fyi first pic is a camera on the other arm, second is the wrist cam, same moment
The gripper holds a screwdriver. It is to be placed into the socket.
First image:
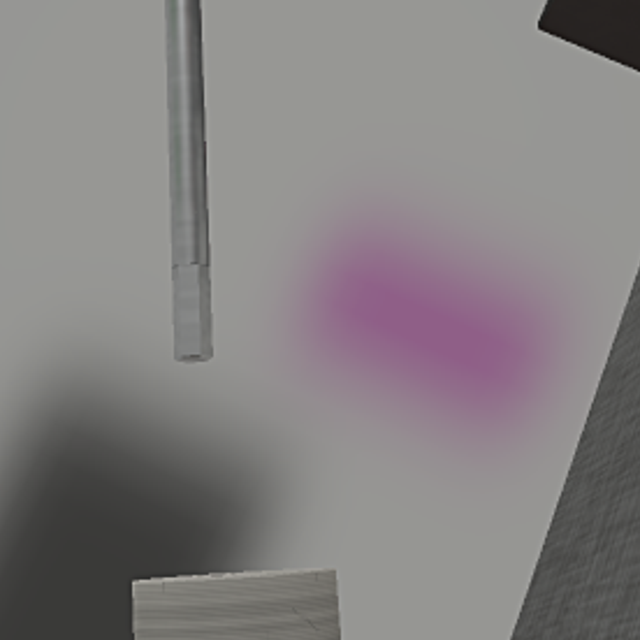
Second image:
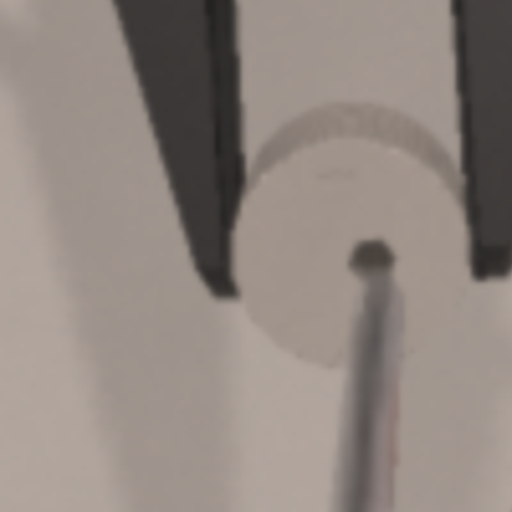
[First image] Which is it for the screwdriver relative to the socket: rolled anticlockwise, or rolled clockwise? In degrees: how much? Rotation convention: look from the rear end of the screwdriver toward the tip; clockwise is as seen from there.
11 deg clockwise

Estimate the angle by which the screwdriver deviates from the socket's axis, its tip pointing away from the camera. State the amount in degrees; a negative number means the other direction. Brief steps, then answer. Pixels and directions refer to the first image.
Tip at (193, 360)
30 mm back along its center line: (185, 94)
If it were straight, that would be at (181, 93)
The difference has a component of 1.0 px further from the camera
At about 3.04 px/mm, that's 1.0 / 3.04 = 0.3 mm
Its rear end leans asin(0.3 / 30) = 1° that way, so its tip points nearer to the camera
Answer: -1

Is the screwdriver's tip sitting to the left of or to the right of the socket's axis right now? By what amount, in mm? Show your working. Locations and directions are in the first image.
Tip at (193, 360), socket at (216, 575)
Gap along the axis ≈ 22.0 mm
Pushed straight in, it lands at (203, 577)
Its miss has a component of 12.3 px to the left
Scale that way ≈ 9.78 px/mm
Offset = 12.3 / 9.78 = 1.3 mm
Answer: 1.3 mm left

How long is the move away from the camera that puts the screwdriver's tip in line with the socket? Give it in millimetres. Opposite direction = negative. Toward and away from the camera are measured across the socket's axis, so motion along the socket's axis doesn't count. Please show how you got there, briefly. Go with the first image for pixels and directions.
The first image: tip at (193, 360), socket at (216, 575)
The second image: tip at (379, 296), socket at (372, 261)
Let g be the gap along the axis, d the offset away from the first image's camera, and s the offset to the right in the first image
s ≈ -1.3 mm
In the first image it looks 22.0 mm out along the axis: 1.0 g + 0.02 d = 22.0
In the second image it looks 2.8 mm out along the axis: 0.27 g + 0.95 d + 0.17 s = 2.8
Solving: g = 22.1 mm, d = -3.1 mm
Answer: 3.1
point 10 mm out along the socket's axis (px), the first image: (211, 477)
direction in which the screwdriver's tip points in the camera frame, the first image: [0.05, 0.96, -0.28]
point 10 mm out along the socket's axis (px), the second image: (371, 292)
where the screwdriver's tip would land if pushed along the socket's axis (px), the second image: (382, 227)
